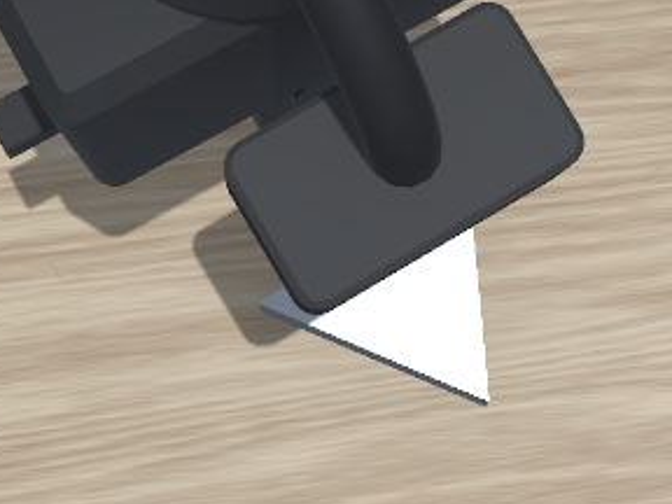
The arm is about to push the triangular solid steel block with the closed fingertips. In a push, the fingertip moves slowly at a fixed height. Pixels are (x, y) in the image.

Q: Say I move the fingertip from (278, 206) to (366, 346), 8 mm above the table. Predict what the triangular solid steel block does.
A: It slides, and turns counterclockwise by about 30° (seen from above).
